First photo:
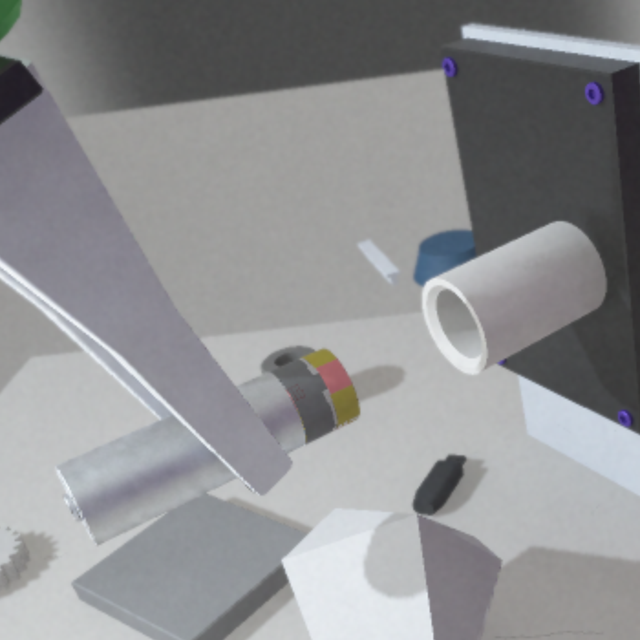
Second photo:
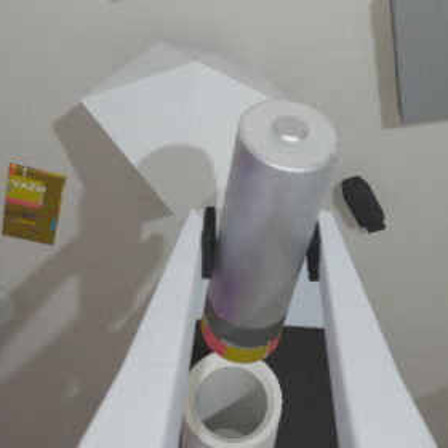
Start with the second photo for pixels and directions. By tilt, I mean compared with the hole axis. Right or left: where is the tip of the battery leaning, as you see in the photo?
left
